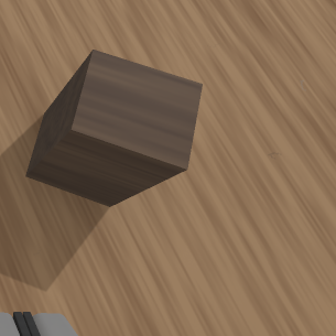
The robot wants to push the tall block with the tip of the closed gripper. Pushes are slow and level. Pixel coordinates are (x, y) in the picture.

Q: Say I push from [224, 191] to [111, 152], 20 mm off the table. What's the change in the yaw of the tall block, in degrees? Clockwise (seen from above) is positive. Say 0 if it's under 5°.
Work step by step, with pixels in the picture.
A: In the picture, it goes mostly left.
The center of mass is at [102, 136]. Projected to the push's height, it's at [91, 145].
The push's line passes through the center of mass.
Pushing left, through the center of mass, slides it with almost no turn.
Answer: 0
